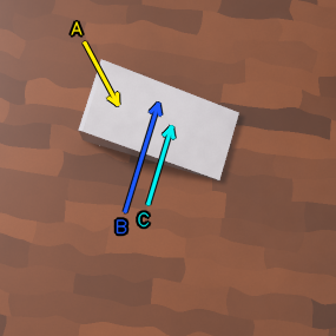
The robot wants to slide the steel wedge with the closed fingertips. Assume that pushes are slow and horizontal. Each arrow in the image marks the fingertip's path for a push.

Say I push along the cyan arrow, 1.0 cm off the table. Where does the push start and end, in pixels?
From (148, 203) to (171, 127)

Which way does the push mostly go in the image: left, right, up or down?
up

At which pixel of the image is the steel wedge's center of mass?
(142, 117)

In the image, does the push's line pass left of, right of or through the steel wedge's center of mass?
Right of it

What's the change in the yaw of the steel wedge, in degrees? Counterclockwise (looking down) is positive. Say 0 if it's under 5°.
34
